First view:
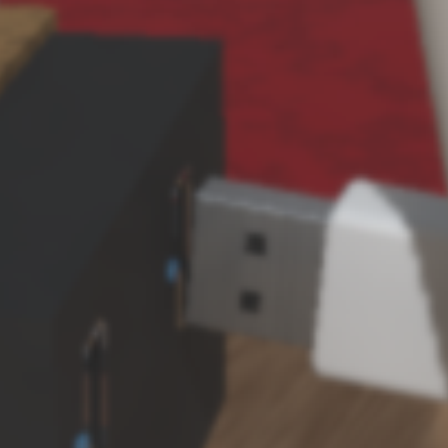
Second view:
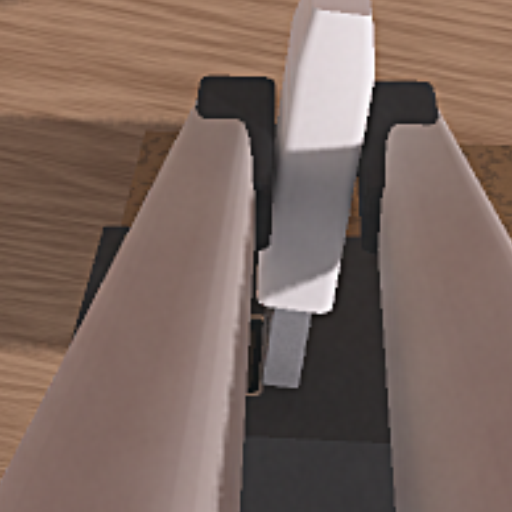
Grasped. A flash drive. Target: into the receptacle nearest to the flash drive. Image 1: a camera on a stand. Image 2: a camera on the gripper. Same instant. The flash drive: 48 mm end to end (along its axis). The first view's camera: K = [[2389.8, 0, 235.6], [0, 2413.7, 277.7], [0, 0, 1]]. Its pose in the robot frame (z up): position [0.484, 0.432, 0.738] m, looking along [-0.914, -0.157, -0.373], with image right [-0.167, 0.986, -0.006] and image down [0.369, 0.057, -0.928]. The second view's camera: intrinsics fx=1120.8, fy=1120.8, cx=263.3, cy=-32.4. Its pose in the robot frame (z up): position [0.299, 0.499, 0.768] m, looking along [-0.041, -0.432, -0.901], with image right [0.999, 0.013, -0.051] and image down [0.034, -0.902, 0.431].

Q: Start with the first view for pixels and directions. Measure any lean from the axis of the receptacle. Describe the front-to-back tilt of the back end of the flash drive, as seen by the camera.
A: Leaning toward the camera
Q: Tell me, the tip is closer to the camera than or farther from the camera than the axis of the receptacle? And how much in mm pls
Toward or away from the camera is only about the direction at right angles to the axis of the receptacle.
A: 5.3 mm closer
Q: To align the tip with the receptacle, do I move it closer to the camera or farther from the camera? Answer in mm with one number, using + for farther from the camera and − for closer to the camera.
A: +5.3
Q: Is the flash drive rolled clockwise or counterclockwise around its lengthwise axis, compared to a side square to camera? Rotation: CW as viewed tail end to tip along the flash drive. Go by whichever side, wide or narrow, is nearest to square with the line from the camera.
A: counterclockwise
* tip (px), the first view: (196, 250)
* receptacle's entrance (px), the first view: (183, 249)
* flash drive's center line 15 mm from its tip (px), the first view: (366, 284)
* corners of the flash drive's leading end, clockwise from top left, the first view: (209, 175), (198, 304), (183, 324), (194, 194)
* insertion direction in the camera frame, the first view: [-0.99, -0.06, 0.16]
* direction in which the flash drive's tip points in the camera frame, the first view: [-0.96, -0.19, 0.22]
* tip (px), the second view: (280, 354)
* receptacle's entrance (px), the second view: (240, 353)
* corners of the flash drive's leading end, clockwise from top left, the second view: (263, 320), (298, 325), (298, 390), (260, 385)
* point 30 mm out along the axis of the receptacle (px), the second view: (241, 155)
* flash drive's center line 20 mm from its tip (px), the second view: (303, 215)
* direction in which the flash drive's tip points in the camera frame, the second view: [-0.13, 0.93, 0.34]
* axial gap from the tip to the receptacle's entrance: 2.1 mm
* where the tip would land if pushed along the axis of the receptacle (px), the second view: (279, 366)
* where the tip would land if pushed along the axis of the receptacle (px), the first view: (172, 249)
